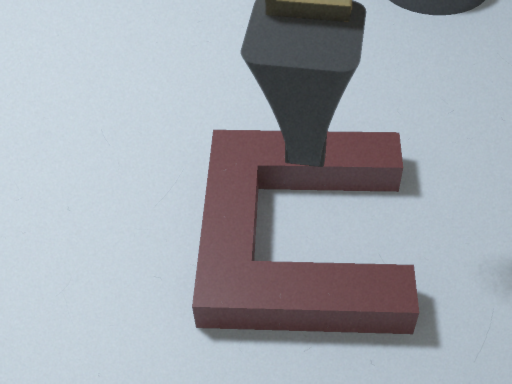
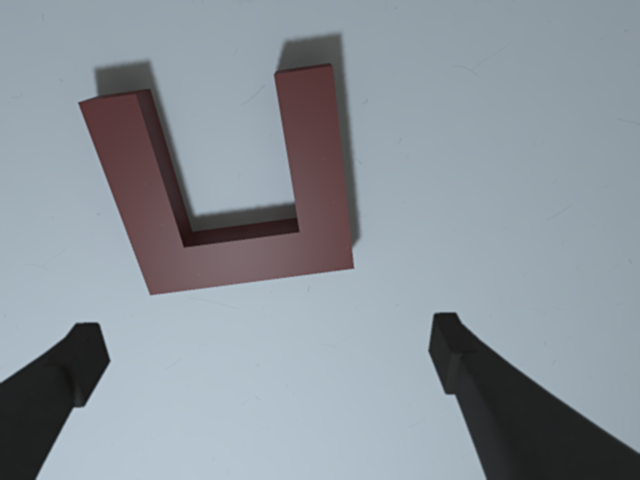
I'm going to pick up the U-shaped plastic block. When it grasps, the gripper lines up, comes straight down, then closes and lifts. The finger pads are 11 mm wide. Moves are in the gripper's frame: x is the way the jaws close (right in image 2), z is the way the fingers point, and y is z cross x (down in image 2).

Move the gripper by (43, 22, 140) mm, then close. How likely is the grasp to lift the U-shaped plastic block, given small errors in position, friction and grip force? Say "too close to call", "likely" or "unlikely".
likely

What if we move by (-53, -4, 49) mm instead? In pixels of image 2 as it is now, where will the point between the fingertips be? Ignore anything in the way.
(132, 243)

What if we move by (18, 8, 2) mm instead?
(335, 353)
